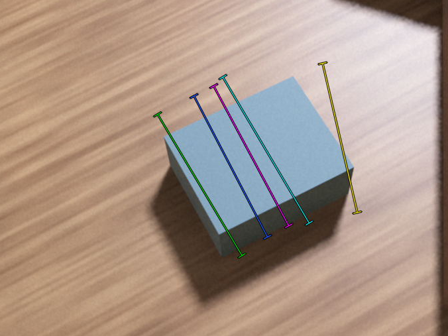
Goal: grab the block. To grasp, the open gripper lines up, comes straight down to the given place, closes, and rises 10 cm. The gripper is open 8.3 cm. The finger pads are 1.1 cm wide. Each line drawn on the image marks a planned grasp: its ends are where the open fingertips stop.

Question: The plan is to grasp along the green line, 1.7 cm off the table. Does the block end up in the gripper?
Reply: Yes.
